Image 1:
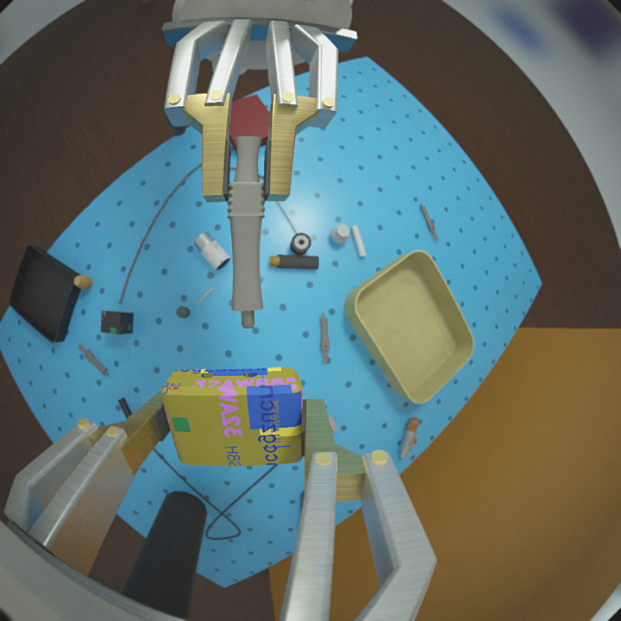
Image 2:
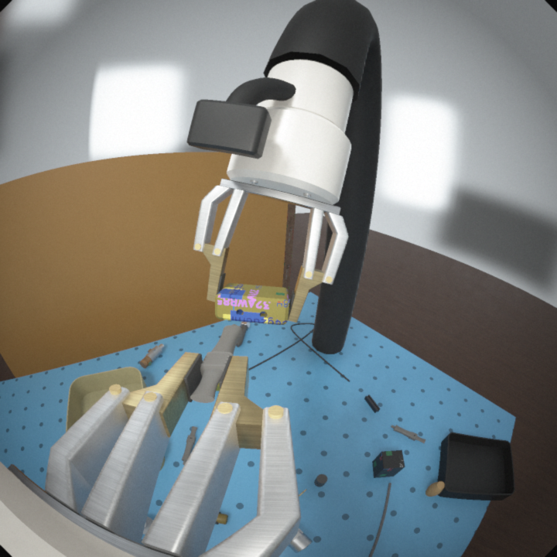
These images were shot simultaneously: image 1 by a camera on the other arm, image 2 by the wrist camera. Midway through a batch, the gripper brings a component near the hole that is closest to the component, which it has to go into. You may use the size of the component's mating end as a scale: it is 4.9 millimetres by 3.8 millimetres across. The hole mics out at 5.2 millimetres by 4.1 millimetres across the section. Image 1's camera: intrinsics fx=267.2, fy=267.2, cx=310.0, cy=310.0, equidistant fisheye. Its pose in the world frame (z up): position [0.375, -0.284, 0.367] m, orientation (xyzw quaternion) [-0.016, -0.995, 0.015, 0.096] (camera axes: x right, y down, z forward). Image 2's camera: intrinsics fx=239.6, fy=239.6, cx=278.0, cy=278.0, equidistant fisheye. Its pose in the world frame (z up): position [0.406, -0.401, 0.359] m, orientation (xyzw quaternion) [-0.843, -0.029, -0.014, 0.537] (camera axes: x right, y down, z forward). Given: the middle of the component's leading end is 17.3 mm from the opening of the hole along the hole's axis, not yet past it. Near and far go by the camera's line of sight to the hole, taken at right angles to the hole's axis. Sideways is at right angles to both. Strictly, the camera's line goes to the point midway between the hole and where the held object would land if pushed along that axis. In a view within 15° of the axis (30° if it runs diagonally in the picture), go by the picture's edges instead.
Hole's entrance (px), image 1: (250, 374)
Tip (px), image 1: (248, 327)
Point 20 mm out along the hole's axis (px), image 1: (247, 322)
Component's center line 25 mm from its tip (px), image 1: (246, 258)
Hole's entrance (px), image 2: (239, 312)
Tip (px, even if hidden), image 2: (234, 327)
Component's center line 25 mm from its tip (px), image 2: (226, 345)
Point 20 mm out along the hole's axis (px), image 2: (234, 323)
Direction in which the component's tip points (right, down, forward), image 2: [0.01, -0.20, 0.98]
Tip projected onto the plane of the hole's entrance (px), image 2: (239, 317)
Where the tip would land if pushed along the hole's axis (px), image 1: (251, 370)
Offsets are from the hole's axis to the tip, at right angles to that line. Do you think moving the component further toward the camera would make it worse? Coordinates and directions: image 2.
No
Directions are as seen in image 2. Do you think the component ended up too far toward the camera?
No
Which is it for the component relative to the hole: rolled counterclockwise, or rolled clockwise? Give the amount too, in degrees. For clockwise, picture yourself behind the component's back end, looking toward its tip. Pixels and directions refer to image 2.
Can't tell exactly from this view: somewhere between 1° counterclockwise and 32° counterclockwise. I'd look again from closer, or from another side.
